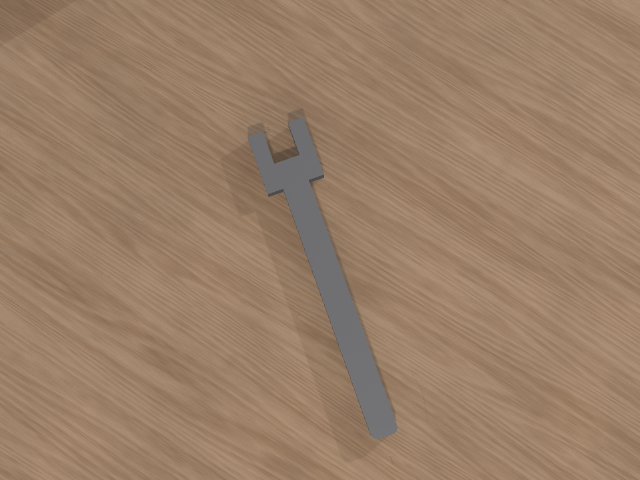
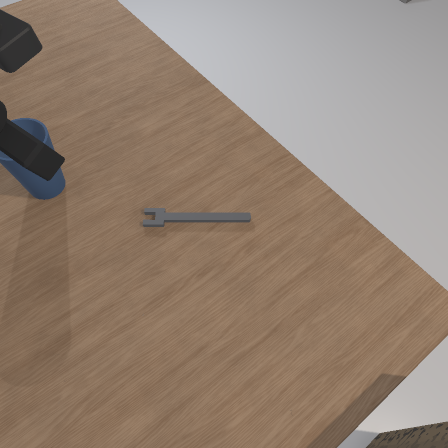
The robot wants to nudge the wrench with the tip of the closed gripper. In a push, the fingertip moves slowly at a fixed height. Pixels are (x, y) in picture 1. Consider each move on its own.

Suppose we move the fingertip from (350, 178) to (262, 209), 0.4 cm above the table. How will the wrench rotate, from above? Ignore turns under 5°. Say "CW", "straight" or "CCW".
CCW

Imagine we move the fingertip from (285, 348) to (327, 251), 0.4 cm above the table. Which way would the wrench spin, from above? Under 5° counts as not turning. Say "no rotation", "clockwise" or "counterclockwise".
no rotation

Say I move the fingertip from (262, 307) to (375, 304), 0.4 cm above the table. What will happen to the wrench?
It slides, and turns counterclockwise by about 20° (seen from above).

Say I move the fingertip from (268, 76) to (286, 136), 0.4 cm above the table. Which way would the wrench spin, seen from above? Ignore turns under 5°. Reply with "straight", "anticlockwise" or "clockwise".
straight

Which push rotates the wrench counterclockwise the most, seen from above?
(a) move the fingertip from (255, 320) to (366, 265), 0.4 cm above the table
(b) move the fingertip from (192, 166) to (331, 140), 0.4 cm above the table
(a)
